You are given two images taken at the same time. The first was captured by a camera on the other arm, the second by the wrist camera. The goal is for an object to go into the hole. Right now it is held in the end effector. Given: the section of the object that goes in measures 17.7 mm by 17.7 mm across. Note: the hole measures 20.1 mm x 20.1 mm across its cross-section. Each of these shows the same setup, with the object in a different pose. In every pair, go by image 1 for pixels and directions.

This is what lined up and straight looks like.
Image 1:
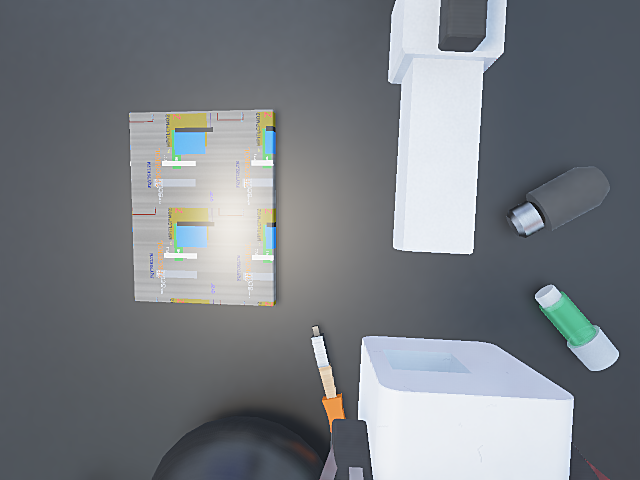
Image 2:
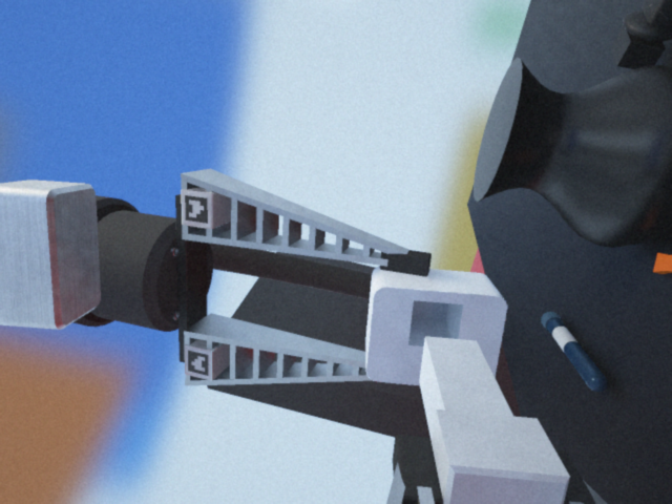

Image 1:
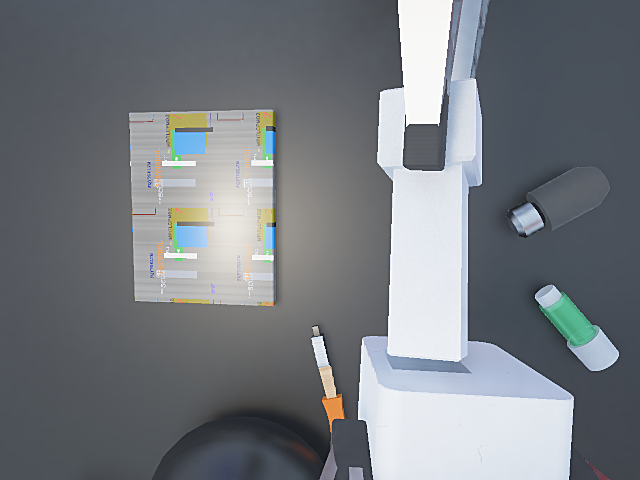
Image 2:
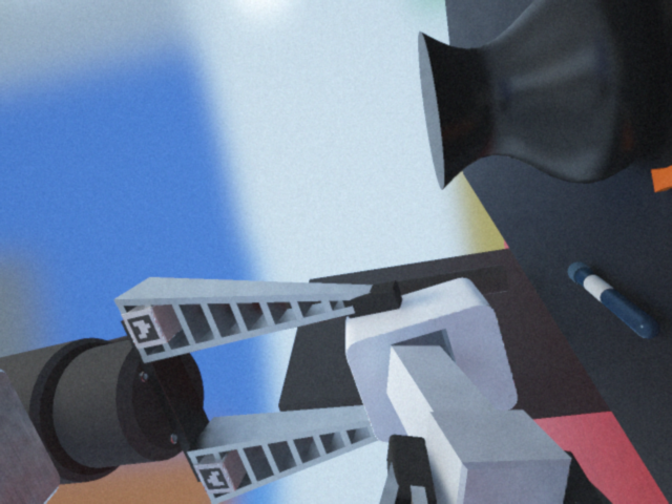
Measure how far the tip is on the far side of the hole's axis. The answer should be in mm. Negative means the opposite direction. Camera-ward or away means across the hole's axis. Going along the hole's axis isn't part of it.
-5
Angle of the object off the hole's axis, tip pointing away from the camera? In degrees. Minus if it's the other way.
-10

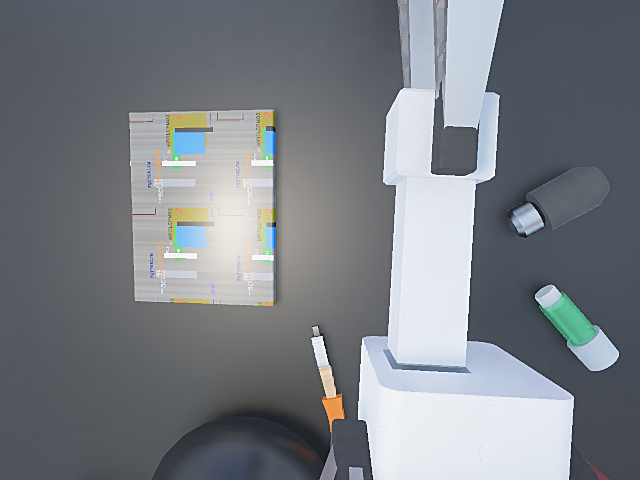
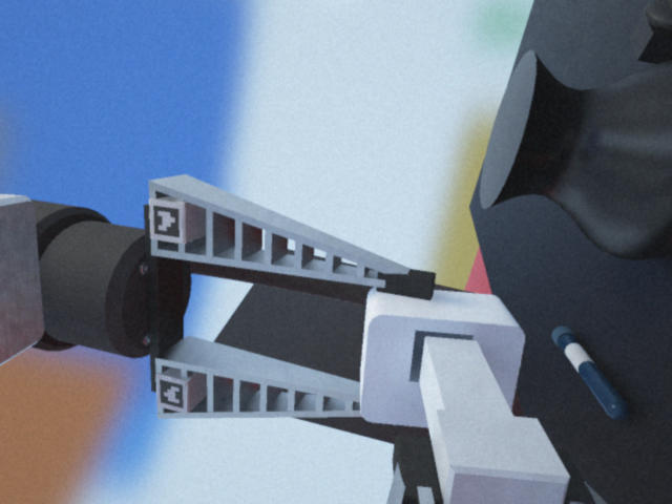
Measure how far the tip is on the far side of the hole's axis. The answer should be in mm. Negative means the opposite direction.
+2
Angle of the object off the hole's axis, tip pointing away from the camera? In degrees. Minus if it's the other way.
0
